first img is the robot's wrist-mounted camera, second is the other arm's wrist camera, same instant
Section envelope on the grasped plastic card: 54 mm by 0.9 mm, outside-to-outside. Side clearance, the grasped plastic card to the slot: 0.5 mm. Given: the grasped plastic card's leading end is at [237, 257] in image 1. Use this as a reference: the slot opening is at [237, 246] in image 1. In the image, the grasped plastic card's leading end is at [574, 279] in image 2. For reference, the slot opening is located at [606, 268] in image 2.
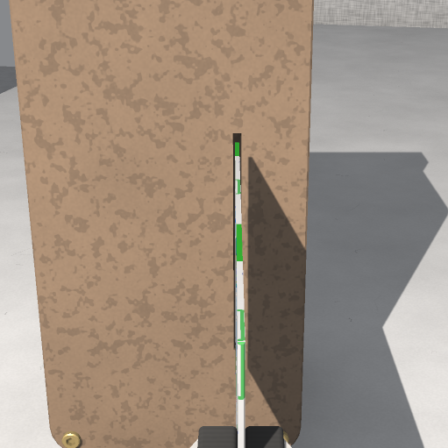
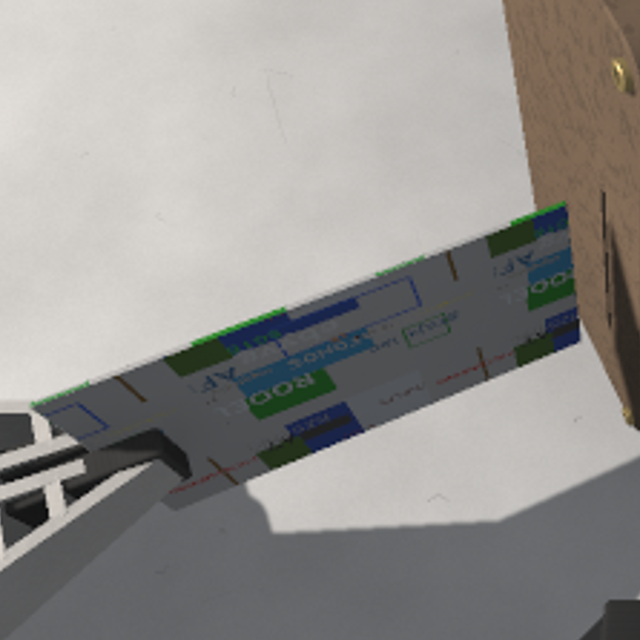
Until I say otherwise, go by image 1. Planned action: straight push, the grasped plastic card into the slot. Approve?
Yes. It's lined up and straight, so push it straight in.
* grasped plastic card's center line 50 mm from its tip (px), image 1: [239, 376]
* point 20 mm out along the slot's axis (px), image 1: [237, 284]
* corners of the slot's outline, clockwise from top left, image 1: [232, 135], [241, 135], [241, 348], [233, 348]
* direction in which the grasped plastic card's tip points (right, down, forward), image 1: [-0.01, -0.35, 0.94]
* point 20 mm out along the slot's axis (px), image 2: [510, 306]
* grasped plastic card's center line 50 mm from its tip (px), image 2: [318, 381]
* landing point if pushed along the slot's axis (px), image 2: [606, 266]
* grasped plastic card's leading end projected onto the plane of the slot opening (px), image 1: [237, 245]
